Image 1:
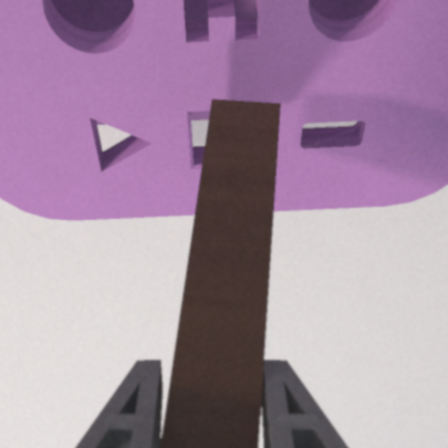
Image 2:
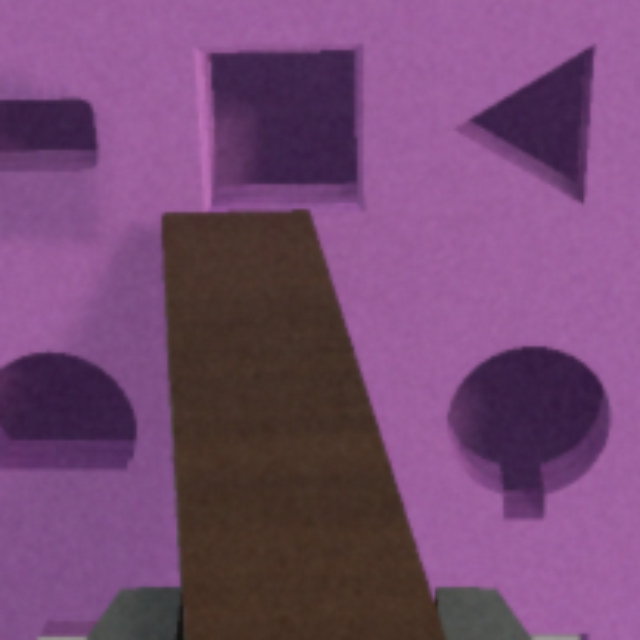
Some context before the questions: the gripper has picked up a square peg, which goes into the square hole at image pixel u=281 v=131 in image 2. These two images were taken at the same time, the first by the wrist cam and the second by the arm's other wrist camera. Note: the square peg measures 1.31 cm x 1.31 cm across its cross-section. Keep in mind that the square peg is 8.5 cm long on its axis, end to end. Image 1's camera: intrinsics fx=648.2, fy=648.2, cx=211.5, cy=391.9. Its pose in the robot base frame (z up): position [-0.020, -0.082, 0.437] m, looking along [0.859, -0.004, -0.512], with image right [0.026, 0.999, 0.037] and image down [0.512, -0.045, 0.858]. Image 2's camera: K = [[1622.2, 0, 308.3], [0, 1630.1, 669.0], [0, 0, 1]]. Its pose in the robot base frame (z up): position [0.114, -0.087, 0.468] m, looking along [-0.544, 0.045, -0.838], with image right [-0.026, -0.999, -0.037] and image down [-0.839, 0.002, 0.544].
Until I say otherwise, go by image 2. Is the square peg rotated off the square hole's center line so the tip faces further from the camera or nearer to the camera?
further

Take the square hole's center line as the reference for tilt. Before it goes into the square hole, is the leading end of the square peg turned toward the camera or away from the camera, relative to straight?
away

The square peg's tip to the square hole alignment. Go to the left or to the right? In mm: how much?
right, 1 mm

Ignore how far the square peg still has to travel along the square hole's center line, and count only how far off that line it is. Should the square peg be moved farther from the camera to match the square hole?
No

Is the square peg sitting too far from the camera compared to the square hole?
Yes

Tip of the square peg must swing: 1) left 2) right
2
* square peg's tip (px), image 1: [244, 129]
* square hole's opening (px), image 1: [223, 140]
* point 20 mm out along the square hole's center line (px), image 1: [227, 204]
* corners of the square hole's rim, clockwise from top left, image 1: [190, 114], [255, 110], [253, 164], [193, 166]
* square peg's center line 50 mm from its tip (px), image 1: [223, 335]
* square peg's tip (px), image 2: [236, 282]
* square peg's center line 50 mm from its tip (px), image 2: [281, 544]
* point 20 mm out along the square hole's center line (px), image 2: [268, 197]
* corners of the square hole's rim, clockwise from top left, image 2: [202, 54], [355, 51], [357, 205], [211, 207]
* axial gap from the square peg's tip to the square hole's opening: 11 mm
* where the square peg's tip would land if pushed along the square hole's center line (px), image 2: [244, 244]
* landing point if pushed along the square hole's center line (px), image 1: [241, 96]
